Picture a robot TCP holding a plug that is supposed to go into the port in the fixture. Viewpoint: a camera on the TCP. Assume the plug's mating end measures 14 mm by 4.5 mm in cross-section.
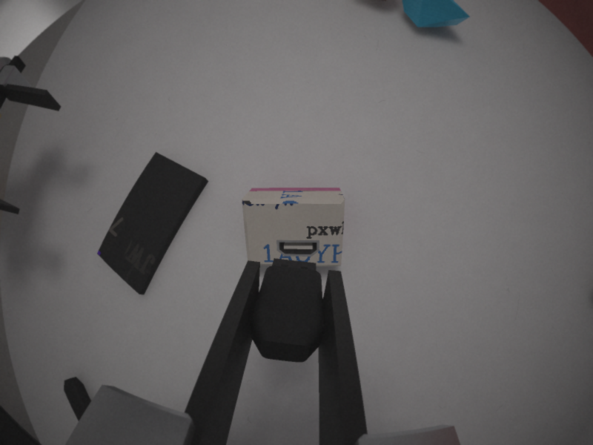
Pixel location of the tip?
[294, 266]
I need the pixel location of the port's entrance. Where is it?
[298, 248]
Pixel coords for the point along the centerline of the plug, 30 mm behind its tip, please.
[287, 328]
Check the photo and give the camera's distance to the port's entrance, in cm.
10.0 cm
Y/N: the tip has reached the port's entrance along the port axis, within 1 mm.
No
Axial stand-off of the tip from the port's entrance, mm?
15 mm
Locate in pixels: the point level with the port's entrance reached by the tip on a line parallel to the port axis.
[296, 246]
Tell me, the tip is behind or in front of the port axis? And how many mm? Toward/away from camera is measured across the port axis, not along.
In front, 1 mm
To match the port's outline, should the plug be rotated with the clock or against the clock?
against
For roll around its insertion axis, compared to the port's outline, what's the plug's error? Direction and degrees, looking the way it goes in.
Clockwise 7°
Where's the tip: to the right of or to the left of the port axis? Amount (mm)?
Left, 1 mm
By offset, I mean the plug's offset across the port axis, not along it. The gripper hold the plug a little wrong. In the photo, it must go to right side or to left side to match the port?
Right side
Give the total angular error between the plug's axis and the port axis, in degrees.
0°
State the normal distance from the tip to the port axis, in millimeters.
1 mm
